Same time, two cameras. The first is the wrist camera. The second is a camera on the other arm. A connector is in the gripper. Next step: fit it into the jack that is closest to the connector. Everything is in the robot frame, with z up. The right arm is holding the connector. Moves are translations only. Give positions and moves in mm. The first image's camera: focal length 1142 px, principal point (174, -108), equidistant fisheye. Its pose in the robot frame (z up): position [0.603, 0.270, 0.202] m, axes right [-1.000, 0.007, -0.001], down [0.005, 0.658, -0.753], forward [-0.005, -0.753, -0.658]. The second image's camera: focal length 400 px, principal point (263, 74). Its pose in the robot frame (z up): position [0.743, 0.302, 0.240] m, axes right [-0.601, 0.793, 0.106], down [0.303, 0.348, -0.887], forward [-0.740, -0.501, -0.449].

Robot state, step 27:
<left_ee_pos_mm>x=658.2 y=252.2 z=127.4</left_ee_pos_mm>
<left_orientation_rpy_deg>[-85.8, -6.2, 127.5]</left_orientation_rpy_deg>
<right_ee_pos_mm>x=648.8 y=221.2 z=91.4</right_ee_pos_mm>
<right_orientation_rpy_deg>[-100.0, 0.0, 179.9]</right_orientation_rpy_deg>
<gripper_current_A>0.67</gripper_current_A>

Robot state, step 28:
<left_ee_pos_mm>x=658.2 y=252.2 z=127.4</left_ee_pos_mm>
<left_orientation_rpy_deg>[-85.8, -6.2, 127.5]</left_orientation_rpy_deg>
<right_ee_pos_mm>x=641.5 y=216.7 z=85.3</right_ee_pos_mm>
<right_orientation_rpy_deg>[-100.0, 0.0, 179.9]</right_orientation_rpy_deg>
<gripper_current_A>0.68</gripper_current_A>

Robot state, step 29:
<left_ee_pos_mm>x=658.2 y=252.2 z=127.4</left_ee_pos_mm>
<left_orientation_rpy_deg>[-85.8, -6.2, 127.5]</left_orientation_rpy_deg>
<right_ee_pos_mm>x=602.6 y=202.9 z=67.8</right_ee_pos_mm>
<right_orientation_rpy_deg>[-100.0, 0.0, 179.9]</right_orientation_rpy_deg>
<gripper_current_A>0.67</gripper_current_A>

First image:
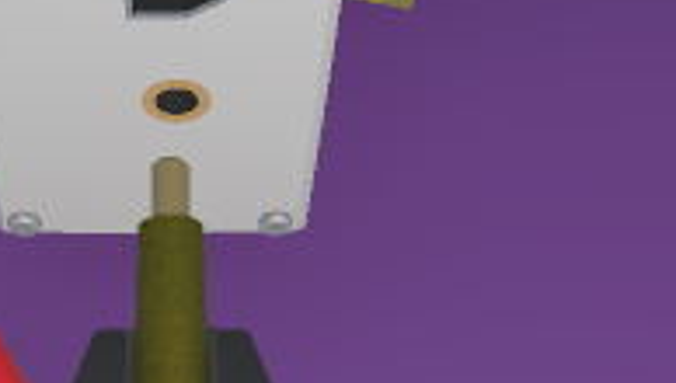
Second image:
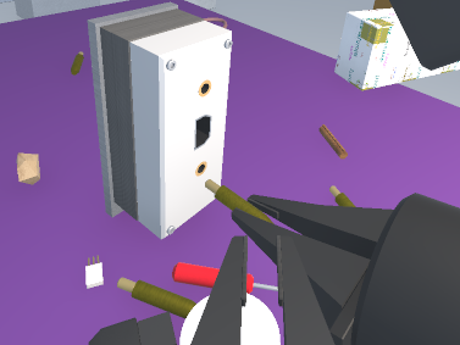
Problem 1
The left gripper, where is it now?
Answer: x=658.2 y=252.2 z=127.4
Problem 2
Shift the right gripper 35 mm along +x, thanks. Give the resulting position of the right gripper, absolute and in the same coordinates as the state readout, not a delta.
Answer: x=637.6 y=202.9 z=67.8
